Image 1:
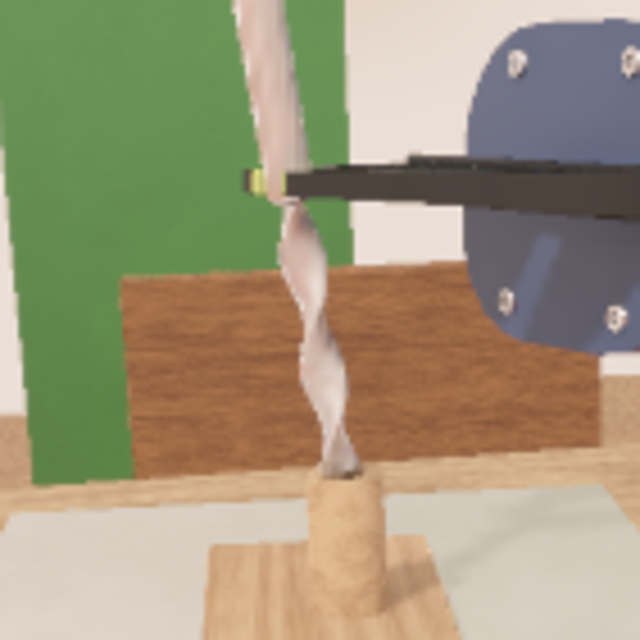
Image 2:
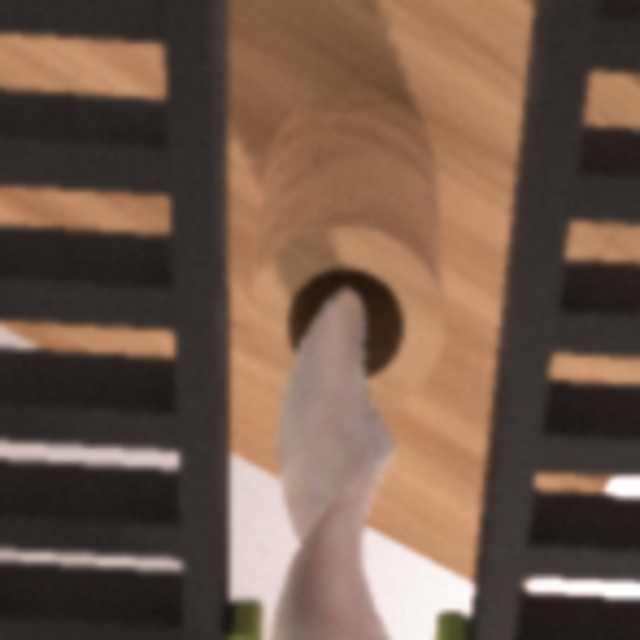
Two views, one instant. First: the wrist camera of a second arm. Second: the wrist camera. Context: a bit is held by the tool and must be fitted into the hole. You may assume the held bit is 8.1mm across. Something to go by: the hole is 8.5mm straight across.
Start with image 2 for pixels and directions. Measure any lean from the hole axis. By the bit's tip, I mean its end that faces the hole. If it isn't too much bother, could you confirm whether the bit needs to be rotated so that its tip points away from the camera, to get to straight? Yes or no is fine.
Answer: Yes
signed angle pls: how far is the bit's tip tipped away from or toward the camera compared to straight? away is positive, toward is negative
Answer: -9°
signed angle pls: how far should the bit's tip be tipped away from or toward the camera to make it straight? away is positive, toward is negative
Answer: +9°
